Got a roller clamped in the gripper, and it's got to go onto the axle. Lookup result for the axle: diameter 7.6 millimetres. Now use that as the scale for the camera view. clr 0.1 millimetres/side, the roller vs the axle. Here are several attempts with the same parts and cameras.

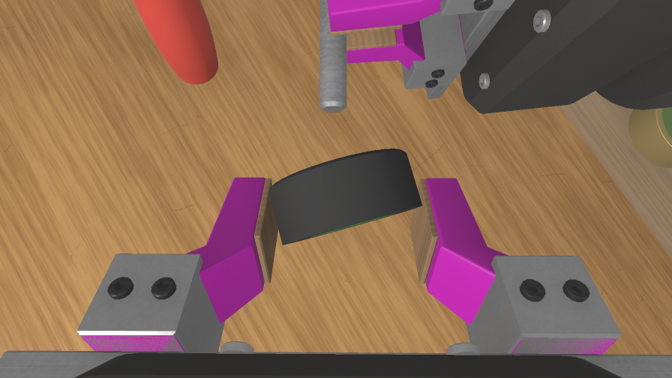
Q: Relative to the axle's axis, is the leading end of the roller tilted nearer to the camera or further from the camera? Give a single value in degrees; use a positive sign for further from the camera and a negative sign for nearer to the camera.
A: -1

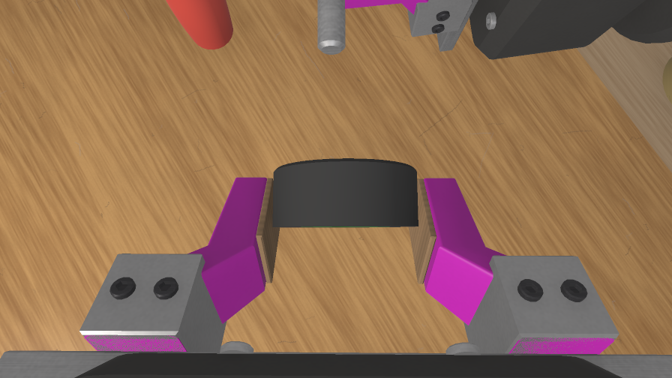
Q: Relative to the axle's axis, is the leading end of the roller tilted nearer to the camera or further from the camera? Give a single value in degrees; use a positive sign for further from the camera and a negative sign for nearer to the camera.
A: +1

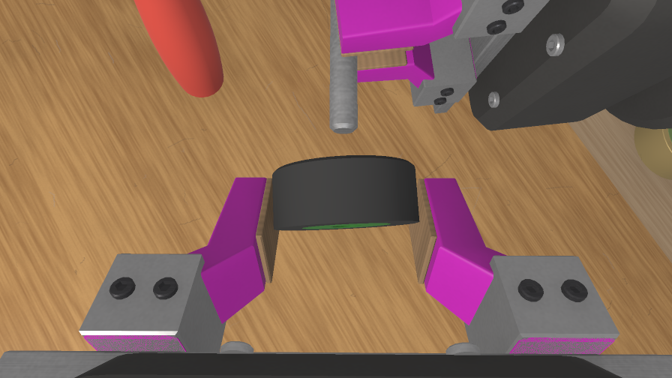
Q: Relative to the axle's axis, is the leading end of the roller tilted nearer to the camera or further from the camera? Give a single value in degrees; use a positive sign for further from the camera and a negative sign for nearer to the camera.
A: 0

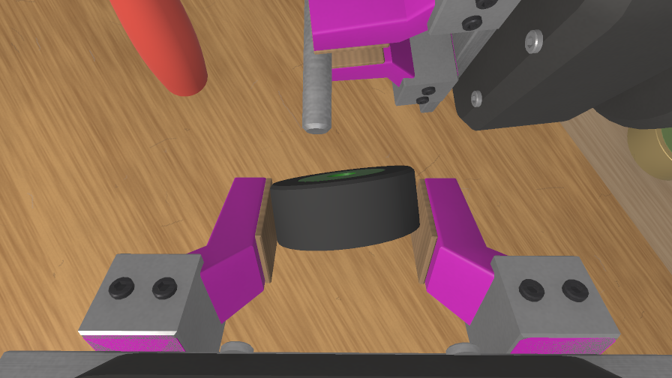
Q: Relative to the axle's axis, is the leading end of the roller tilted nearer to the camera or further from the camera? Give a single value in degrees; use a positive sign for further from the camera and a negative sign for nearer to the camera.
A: -14
